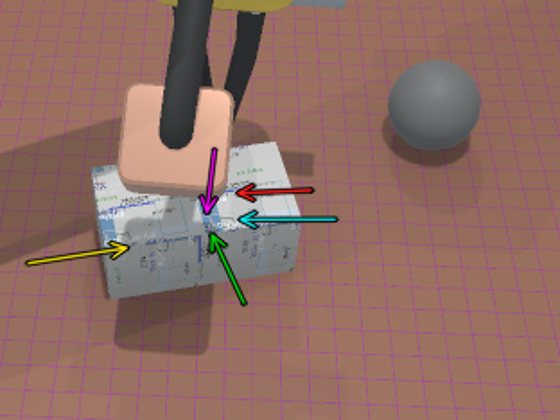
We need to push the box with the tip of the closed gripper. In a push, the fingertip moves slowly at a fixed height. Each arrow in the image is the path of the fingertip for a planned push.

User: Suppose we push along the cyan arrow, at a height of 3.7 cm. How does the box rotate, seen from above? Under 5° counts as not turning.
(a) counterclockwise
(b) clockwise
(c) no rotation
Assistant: b
